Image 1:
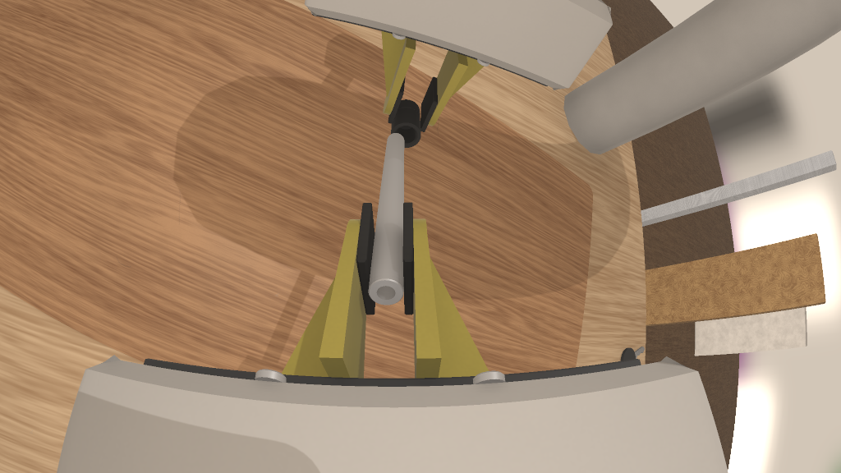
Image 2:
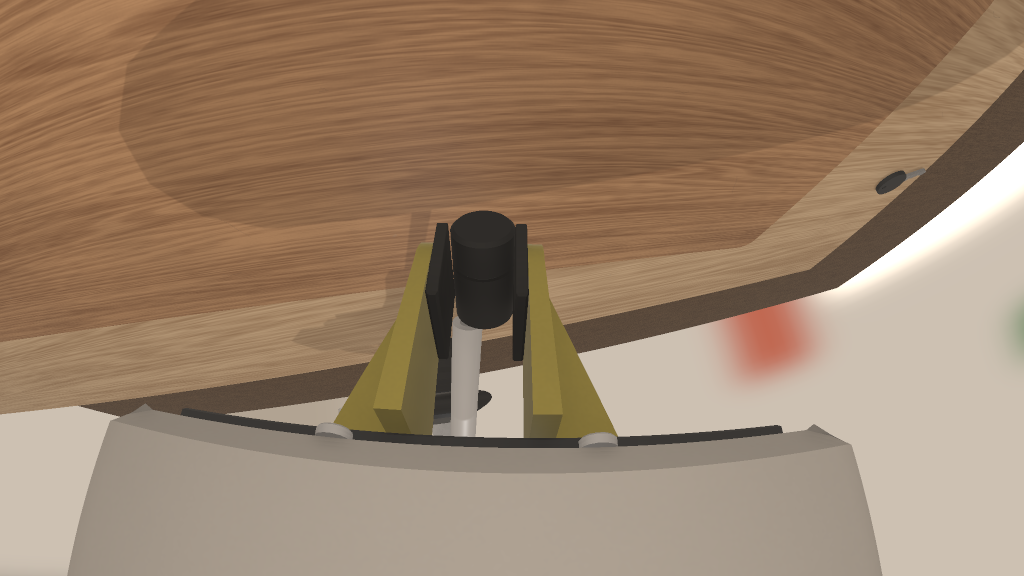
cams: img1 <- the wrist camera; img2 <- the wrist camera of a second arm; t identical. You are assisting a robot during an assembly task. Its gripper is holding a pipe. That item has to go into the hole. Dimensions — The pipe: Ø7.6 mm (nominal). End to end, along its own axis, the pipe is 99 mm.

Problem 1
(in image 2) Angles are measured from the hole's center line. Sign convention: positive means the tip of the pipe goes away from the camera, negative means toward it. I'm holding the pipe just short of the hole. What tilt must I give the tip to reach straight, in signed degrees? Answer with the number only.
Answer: -13
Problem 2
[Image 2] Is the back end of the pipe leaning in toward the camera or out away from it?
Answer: toward
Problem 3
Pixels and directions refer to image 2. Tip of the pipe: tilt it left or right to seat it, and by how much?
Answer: Left by 5°
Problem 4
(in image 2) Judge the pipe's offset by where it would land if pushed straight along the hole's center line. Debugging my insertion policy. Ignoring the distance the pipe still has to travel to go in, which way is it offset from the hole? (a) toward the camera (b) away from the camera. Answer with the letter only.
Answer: b
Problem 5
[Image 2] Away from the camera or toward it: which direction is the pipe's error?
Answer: Away from the camera.
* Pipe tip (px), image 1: (395, 141)
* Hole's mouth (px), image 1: (405, 135)
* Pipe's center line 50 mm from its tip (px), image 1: (392, 190)
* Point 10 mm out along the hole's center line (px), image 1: (405, 147)
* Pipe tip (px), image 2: (467, 322)
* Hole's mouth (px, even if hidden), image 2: (484, 308)
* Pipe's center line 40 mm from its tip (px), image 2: (463, 433)
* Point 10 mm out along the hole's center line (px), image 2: (485, 336)
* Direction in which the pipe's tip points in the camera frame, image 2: [0.09, -0.88, -0.46]
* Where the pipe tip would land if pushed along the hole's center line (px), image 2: (466, 306)
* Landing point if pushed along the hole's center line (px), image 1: (396, 134)
